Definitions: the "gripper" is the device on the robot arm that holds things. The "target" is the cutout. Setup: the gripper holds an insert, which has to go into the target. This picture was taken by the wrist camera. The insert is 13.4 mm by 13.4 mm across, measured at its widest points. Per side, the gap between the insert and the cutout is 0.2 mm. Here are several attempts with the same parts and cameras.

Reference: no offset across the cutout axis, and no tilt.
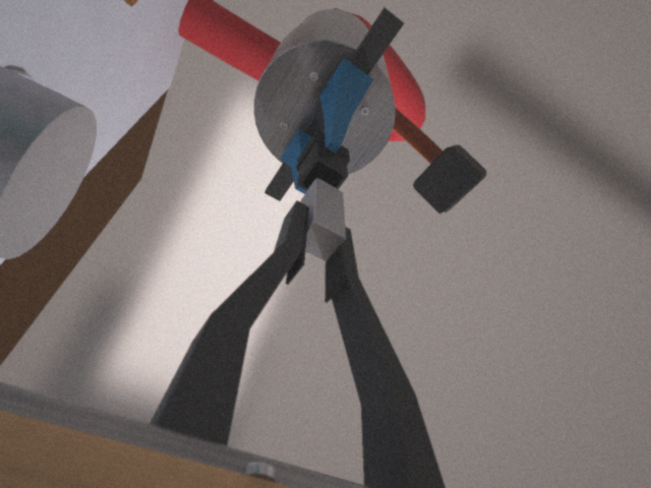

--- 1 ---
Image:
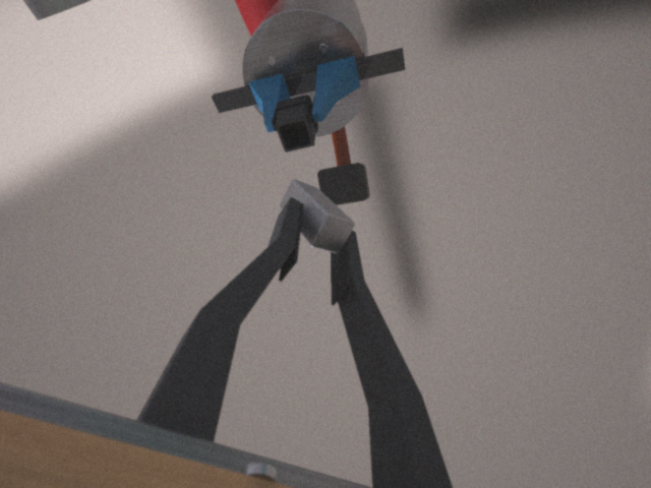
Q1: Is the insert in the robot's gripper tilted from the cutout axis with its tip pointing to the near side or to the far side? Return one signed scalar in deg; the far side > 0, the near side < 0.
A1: +12
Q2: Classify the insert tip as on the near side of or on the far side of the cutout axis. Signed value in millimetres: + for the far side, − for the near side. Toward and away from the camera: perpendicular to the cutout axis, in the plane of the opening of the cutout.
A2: -2.2
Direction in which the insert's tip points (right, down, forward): [-0.46, -0.49, 0.74]
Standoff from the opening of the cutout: 57.0 mm

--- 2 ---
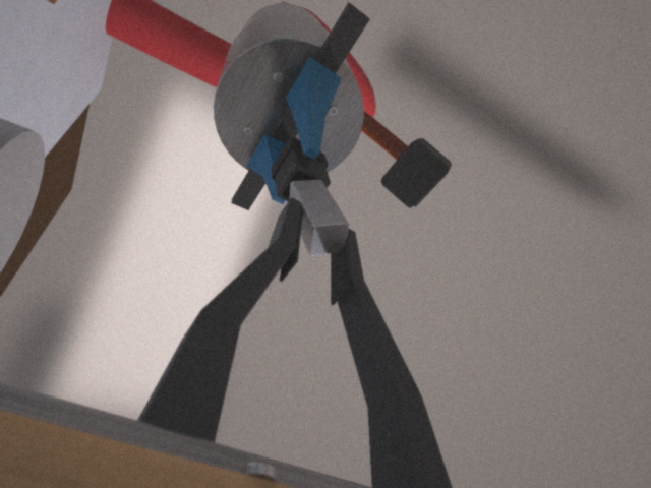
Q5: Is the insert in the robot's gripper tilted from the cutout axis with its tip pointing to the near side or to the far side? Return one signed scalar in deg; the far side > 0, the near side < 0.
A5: -2
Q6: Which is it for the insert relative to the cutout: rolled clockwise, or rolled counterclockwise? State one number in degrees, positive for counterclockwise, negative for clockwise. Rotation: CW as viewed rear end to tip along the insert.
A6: +26
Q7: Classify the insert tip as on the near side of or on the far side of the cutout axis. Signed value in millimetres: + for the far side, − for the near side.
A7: +0.1
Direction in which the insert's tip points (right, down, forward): [-0.32, -0.58, 0.75]
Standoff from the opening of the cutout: 3.9 mm

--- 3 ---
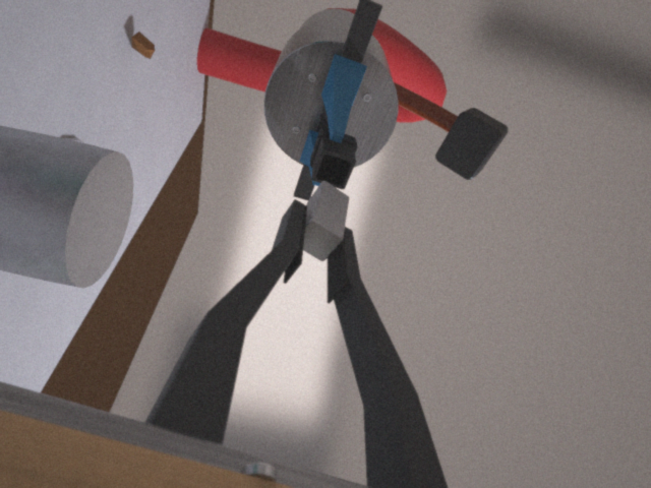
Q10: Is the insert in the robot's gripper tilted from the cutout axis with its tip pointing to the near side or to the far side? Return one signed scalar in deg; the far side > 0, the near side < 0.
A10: +3
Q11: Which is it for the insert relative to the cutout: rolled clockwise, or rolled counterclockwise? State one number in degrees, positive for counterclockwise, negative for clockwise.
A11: -14
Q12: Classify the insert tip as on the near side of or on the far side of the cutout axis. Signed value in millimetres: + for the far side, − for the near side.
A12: -0.6
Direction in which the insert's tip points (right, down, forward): [0.12, -0.54, 0.84]
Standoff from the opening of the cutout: 28.2 mm

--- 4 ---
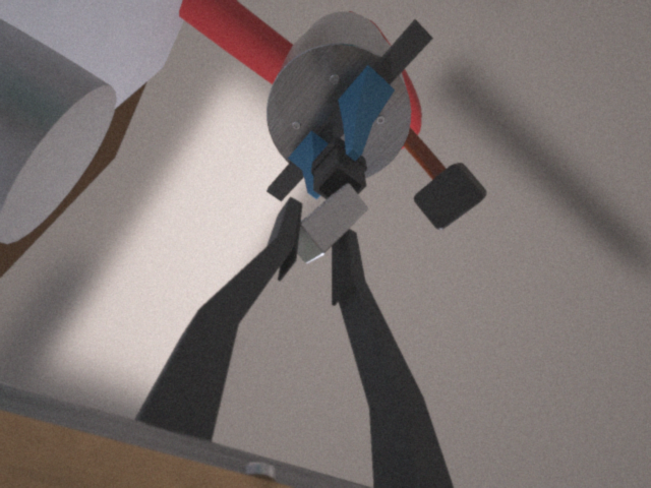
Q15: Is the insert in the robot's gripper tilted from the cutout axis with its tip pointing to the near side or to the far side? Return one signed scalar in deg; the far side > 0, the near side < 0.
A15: -2
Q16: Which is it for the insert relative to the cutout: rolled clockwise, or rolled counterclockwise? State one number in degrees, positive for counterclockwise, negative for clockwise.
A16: -2
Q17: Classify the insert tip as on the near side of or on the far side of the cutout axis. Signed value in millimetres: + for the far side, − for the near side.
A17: -0.1
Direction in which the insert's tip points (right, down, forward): [0.56, -0.54, 0.62]
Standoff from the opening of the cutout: 12.6 mm

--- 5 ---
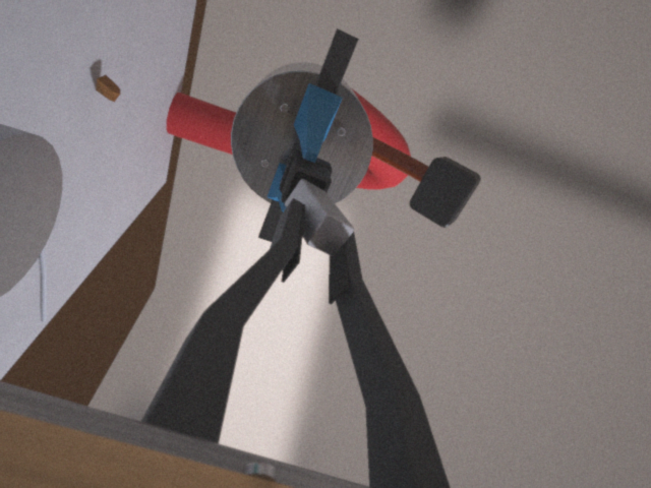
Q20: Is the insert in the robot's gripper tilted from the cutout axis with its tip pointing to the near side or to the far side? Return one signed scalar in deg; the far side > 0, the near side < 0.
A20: -8
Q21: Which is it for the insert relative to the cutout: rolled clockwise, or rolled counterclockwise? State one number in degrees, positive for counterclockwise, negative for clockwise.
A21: -14
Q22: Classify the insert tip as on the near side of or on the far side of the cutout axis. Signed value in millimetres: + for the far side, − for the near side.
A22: +1.6
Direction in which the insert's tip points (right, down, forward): [-0.34, -0.50, 0.80]
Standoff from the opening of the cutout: 4.6 mm

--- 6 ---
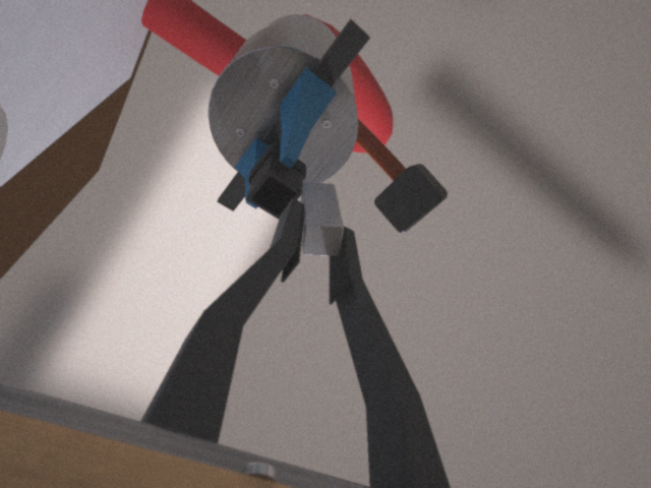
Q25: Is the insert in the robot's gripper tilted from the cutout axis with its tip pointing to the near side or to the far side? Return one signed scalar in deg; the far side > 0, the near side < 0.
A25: +1
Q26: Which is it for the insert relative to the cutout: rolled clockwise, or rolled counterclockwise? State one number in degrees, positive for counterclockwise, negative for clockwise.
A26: +32
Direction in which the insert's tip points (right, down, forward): [-0.09, -0.57, 0.82]
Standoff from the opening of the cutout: 0.5 mm
